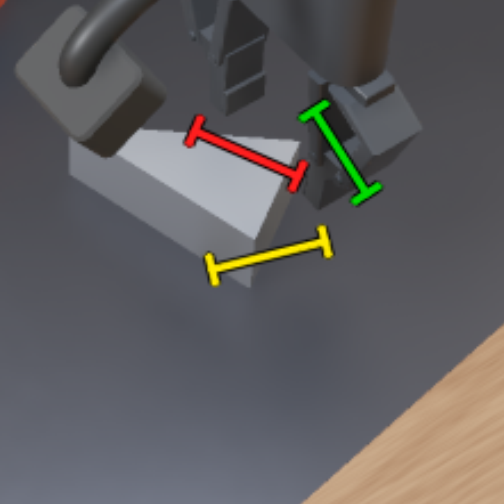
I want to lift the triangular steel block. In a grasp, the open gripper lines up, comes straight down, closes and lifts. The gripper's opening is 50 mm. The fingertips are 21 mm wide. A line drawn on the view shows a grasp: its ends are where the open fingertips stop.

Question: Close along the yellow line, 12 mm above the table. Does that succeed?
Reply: No.
